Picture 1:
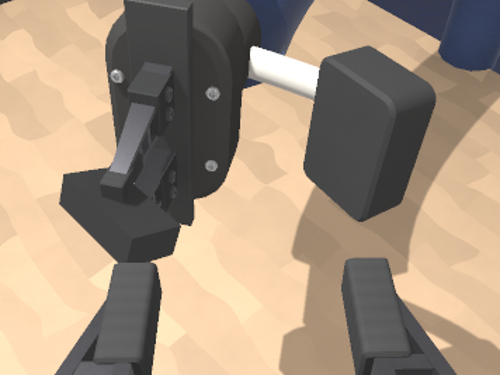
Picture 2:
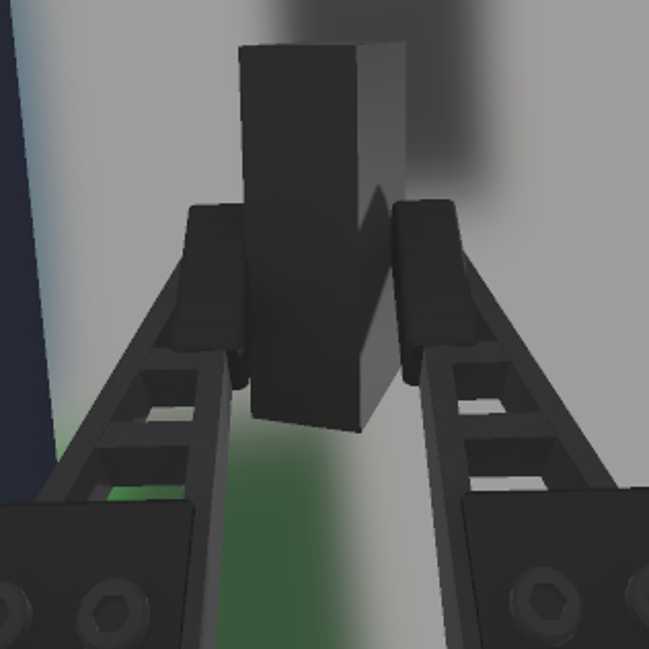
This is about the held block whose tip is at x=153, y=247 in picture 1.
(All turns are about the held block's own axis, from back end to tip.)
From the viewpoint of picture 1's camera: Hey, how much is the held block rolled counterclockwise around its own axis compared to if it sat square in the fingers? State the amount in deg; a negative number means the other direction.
-19
